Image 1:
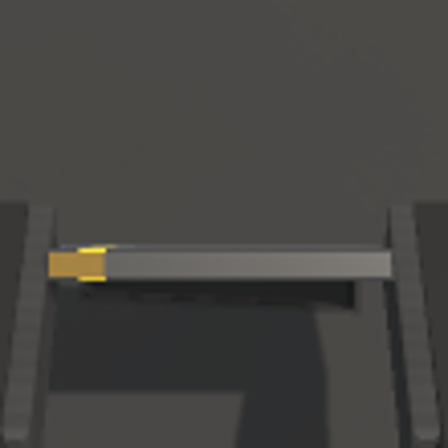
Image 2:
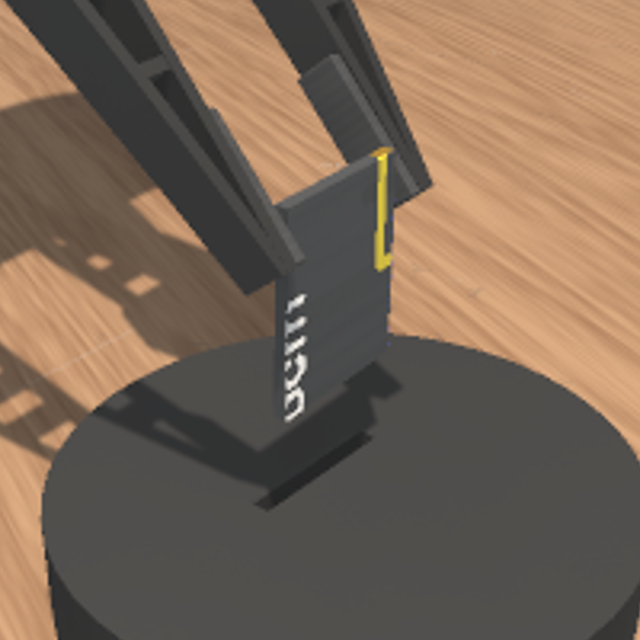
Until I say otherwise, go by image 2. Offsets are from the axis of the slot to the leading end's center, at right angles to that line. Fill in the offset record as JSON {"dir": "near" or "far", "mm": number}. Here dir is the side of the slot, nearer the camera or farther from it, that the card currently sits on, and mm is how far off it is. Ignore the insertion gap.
{"dir": "near", "mm": 2}

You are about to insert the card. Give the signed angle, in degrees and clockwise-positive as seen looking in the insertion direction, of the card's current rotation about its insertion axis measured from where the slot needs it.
-3°

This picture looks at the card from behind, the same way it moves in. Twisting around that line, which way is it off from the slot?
Counterclockwise.

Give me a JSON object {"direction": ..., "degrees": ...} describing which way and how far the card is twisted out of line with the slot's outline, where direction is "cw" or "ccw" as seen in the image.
{"direction": "ccw", "degrees": 3}

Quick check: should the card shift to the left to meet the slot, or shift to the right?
It should shift to the left.
